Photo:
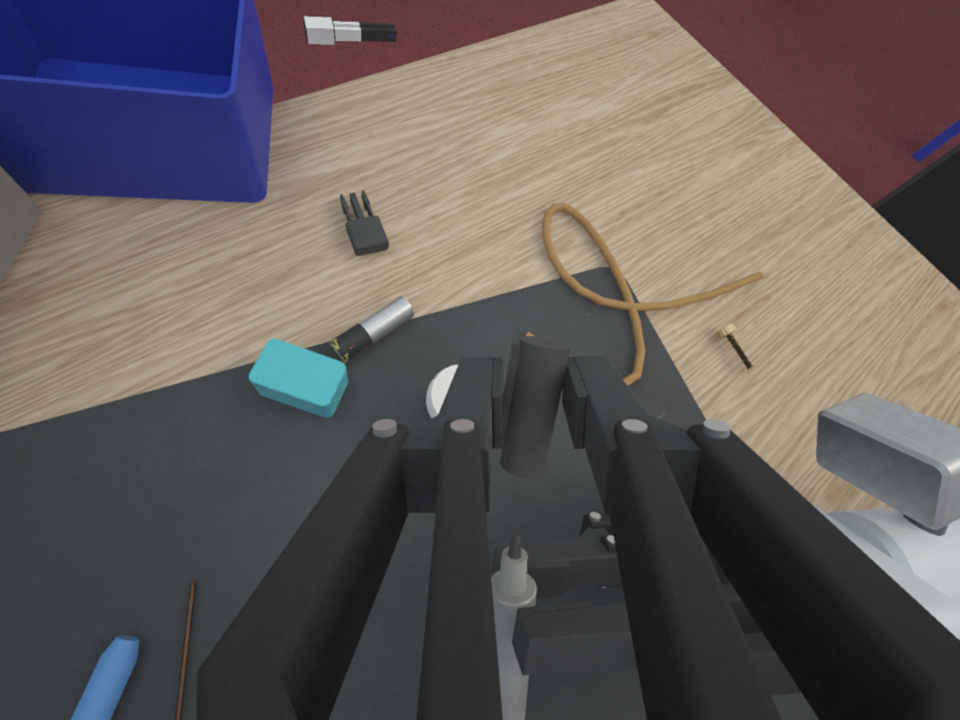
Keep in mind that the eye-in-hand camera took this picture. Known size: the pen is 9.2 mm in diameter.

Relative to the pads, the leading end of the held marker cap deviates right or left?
left
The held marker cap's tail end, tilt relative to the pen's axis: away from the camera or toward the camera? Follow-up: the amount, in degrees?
away, 4°
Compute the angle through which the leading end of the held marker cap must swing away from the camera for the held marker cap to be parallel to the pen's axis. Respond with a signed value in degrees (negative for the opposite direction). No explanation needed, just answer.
4
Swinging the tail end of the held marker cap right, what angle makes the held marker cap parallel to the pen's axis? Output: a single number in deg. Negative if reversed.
-6
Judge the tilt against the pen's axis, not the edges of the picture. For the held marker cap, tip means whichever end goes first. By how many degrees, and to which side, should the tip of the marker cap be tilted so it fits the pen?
6° to the right
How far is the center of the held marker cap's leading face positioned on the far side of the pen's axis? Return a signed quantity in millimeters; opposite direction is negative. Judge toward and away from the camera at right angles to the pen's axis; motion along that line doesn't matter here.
-4
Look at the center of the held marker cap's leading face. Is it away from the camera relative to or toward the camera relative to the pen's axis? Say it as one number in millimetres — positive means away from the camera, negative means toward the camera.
-4
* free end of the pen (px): x=516, y=533
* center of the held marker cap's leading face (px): x=522, y=466
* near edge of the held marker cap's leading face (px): x=521, y=477
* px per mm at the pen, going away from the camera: 2.1
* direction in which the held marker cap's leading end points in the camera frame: [-0.15, 0.95, 0.26]
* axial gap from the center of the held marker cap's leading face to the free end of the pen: 27 mm
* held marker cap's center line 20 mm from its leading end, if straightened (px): x=526, y=404
